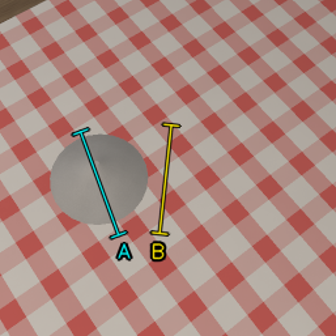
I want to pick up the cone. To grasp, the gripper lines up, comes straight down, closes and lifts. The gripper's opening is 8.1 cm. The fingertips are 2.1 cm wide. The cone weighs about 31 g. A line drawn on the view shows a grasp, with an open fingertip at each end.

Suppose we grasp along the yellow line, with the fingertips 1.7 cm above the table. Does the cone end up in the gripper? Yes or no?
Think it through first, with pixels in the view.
Open fingertips: (159, 233) and (171, 125)
Way in: clear.
Between the pads: nothing. They close 2.5 cm to the side of it.
Answer: No
